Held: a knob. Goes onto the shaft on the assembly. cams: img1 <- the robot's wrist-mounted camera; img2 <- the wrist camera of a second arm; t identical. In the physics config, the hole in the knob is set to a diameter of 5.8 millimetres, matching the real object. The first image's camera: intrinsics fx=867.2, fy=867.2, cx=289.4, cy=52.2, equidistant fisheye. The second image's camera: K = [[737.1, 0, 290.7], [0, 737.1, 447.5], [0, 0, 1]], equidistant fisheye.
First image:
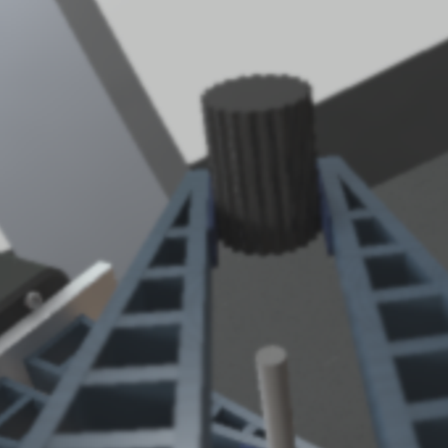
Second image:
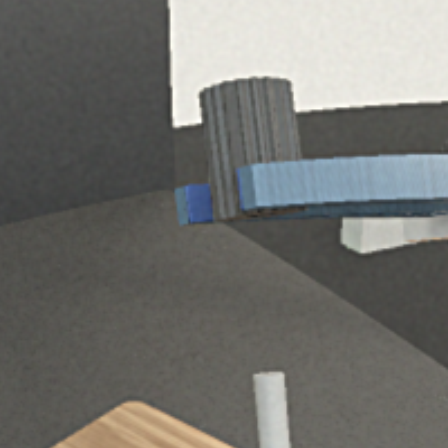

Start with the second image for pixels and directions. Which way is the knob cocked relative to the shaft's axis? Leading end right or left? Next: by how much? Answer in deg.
2° right

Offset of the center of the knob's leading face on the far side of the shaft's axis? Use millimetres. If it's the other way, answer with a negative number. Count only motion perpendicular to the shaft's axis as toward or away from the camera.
+3

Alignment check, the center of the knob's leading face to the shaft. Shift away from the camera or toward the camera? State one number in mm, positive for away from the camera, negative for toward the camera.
-3

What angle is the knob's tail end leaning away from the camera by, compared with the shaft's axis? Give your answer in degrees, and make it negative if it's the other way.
-2

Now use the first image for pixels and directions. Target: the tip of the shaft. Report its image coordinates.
[270, 355]

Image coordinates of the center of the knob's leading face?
[270, 230]

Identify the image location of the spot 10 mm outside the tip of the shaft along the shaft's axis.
[265, 312]

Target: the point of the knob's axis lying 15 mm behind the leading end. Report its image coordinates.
[261, 145]

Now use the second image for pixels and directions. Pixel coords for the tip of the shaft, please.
[268, 374]

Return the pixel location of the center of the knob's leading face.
[260, 215]

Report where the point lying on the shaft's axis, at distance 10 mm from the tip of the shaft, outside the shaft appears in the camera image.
[263, 318]

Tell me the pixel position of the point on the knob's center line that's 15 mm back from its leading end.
[250, 134]

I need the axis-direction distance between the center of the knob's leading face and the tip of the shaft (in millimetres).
29

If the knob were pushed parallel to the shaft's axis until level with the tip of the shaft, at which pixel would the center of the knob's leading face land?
[273, 371]

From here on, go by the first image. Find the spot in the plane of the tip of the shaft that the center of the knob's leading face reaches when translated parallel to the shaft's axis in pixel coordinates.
[284, 363]
